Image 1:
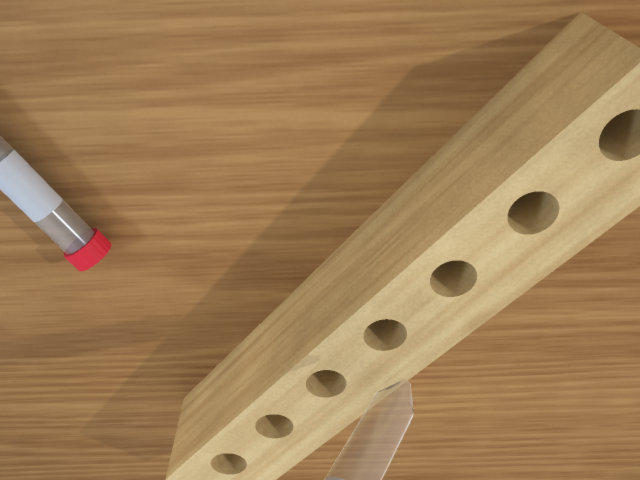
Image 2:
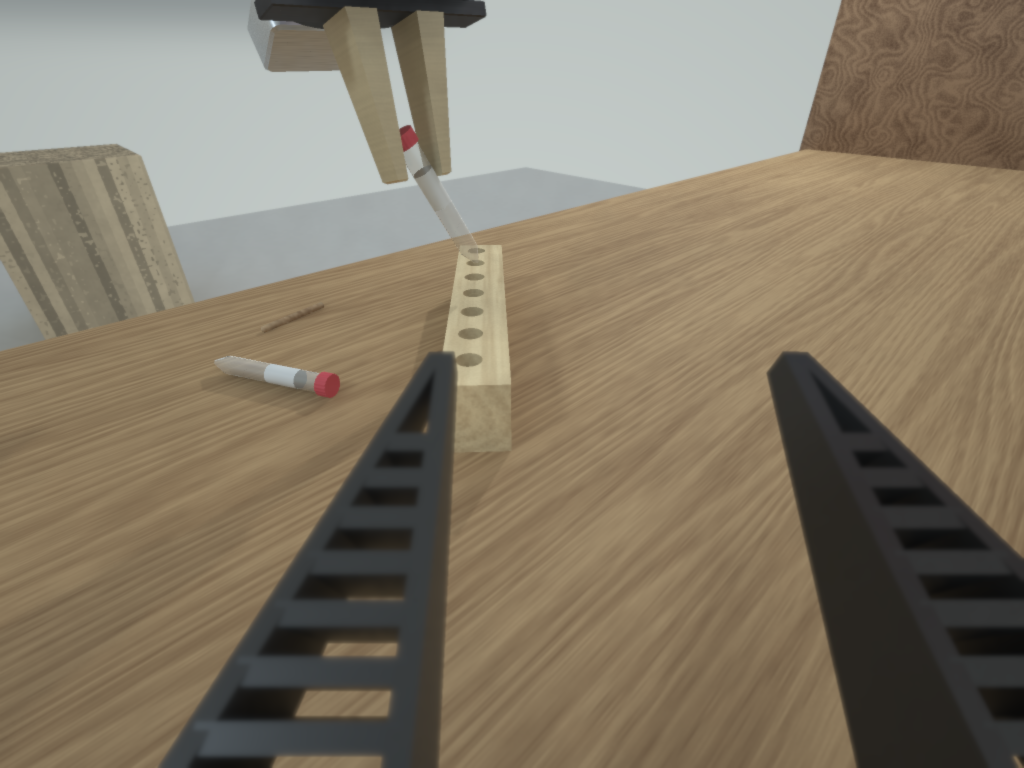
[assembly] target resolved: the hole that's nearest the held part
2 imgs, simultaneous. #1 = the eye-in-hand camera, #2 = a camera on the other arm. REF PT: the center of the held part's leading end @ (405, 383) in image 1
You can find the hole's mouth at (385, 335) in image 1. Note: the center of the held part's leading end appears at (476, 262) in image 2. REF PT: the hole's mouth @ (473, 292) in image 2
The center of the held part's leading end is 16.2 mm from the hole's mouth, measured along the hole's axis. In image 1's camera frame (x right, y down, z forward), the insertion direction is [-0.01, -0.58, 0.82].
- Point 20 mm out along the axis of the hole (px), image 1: (394, 396)
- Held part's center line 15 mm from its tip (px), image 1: (382, 425)
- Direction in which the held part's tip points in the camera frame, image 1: [0.46, -0.42, 0.79]
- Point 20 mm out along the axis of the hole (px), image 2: (471, 256)
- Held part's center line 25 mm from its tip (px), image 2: (452, 222)
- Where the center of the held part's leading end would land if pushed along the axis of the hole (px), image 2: (477, 291)
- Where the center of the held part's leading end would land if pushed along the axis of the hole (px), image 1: (397, 335)
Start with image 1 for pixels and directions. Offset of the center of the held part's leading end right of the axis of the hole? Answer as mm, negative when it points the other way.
3.1
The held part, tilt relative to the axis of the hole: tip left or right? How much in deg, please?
26 degrees right
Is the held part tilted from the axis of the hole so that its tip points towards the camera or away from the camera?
Away
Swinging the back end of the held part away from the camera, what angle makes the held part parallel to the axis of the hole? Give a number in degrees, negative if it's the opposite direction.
13
